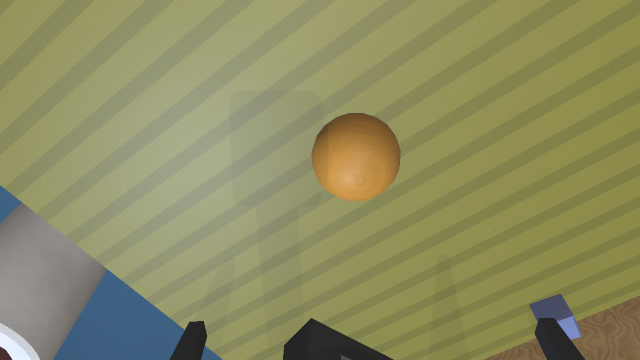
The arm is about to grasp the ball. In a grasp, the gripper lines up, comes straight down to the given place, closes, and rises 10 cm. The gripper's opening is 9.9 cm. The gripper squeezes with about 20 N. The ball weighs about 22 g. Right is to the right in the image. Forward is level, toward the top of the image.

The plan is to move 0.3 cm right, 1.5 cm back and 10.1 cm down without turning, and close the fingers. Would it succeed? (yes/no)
no

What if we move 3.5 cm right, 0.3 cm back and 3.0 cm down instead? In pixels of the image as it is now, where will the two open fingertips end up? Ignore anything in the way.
(321, 270) and (599, 266)
